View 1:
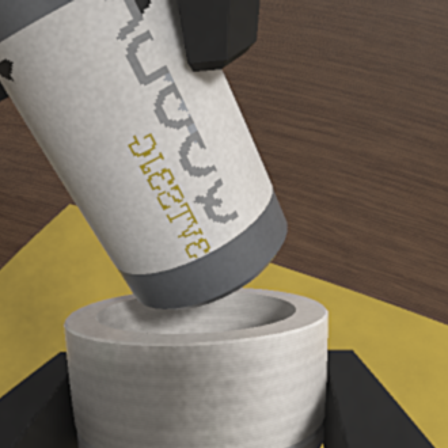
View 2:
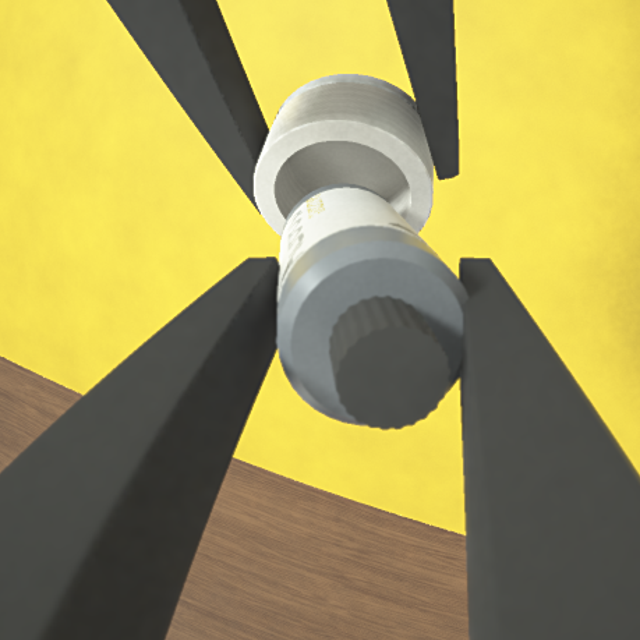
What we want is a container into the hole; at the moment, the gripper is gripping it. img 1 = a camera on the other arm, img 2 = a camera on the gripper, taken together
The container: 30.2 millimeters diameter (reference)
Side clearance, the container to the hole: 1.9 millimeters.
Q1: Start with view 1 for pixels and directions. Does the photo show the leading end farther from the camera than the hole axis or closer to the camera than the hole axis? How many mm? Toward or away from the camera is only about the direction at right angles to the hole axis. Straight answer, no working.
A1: Farther, 8.0 mm

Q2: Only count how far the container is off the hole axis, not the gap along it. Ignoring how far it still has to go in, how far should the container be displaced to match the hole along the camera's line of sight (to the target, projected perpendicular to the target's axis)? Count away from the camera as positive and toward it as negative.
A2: -8.0 mm

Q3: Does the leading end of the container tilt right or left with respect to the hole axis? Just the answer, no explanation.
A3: Right

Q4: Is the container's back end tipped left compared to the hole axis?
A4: Yes

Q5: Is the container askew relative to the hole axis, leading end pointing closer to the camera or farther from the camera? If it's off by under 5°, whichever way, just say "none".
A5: Farther
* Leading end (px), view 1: (211, 260)
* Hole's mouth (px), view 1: (195, 309)
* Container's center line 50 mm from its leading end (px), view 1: (78, 8)
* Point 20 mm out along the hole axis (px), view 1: (192, 191)
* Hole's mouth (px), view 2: (341, 197)
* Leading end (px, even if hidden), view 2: (341, 242)
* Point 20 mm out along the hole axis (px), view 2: (331, 254)
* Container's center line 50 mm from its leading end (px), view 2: (367, 311)
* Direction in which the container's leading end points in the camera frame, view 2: [-0.22, -0.36, 0.91]
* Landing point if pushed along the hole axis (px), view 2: (345, 223)
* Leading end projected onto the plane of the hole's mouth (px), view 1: (212, 299)

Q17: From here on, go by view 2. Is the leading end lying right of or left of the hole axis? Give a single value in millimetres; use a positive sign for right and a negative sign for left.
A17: 1.9
